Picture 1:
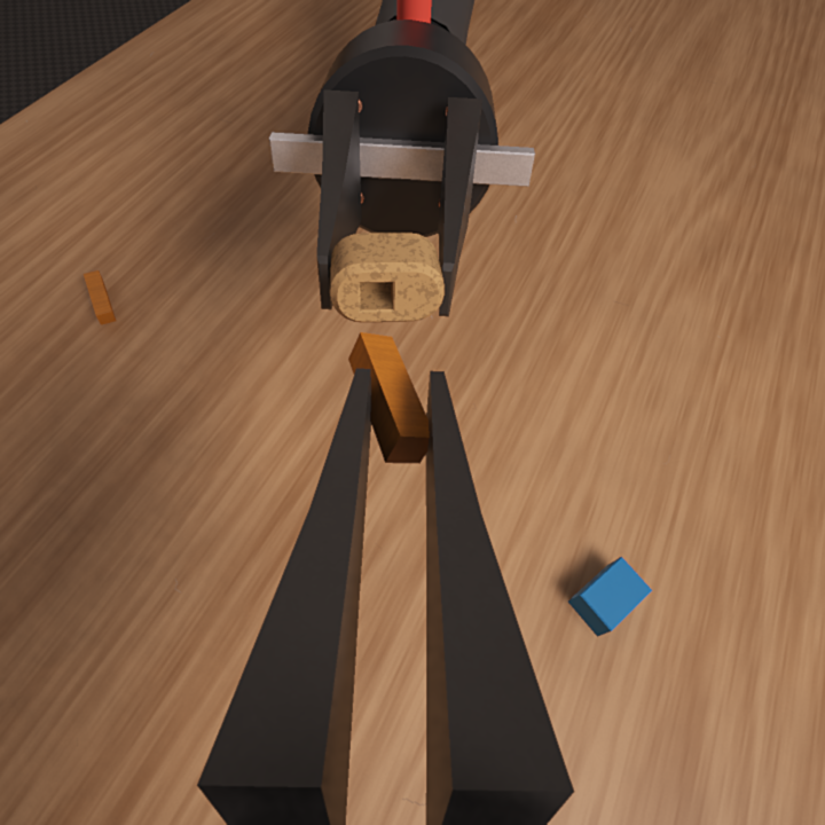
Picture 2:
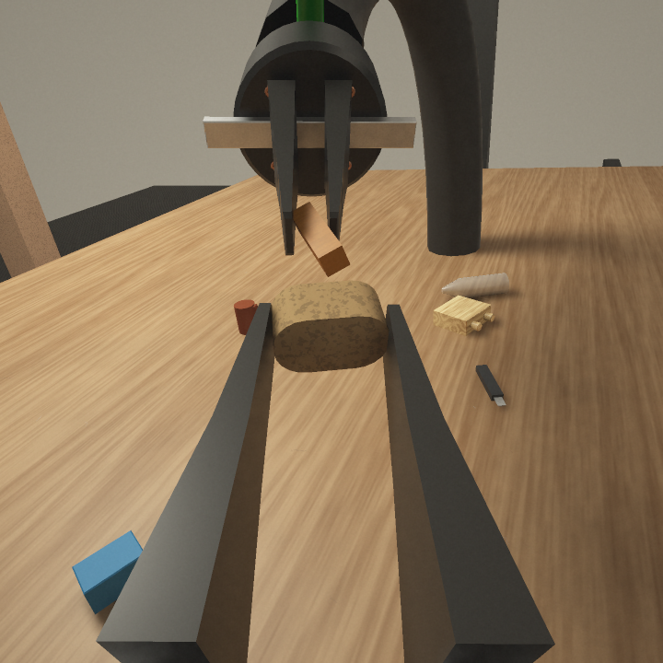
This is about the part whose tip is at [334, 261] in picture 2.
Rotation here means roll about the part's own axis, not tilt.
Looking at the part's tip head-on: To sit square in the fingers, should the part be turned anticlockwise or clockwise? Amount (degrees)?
22.4 degrees clockwise

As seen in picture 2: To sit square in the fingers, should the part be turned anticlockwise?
No

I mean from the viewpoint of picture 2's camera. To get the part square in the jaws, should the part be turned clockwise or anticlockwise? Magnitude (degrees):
22.4 degrees clockwise
